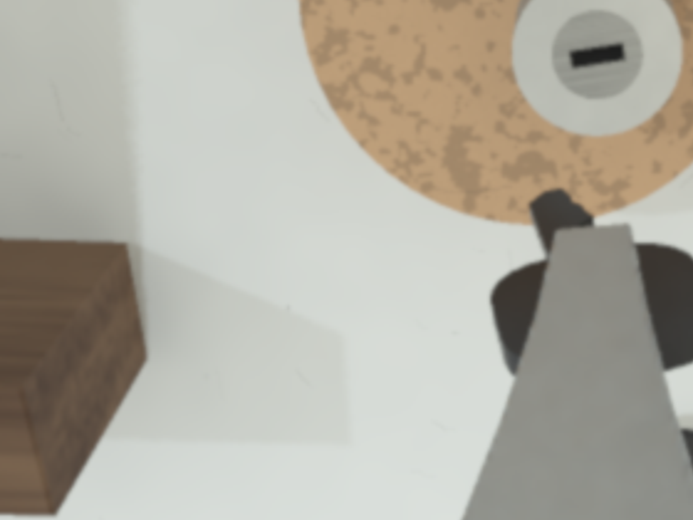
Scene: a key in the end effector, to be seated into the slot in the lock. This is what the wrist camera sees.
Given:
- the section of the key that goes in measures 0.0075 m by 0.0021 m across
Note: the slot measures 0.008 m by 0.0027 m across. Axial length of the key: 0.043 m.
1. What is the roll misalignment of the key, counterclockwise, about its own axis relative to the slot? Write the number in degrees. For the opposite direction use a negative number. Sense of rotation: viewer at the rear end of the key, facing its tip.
-3
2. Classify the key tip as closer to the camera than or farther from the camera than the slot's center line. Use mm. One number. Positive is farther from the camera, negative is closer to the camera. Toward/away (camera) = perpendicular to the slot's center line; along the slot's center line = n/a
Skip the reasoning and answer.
9.9
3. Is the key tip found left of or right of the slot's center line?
left
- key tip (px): (553, 196)
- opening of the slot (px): (597, 55)
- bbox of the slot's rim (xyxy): [568, 42, 625, 68]
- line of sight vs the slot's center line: 18°
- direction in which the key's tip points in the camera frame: [-0.20, -0.48, 0.86]
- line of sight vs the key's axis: 25°
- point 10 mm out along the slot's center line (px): (598, 78)
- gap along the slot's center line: 27.6 mm
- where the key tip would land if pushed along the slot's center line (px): (556, 119)
